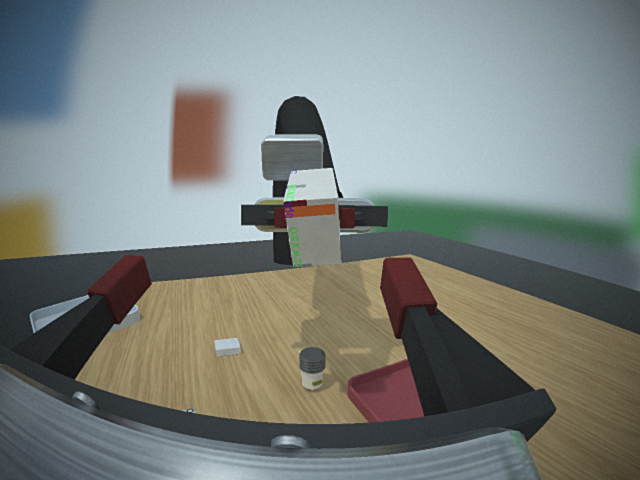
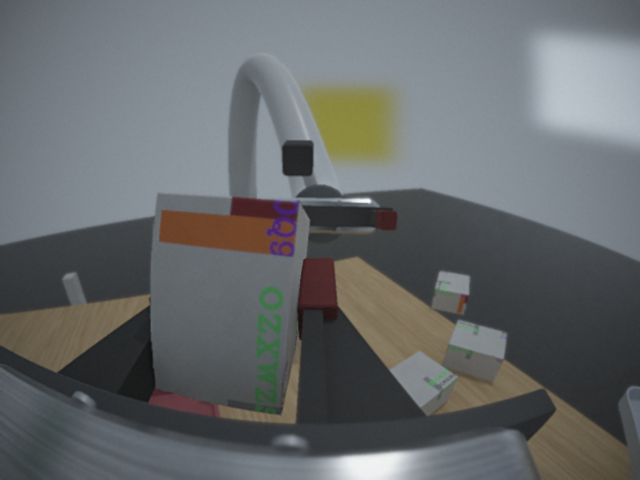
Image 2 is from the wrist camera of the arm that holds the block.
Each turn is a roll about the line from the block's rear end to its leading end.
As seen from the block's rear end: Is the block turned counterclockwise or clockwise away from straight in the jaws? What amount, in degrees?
clockwise, 5.6°

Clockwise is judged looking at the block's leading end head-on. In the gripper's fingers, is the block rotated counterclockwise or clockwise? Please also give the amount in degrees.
counterclockwise, 5.6°
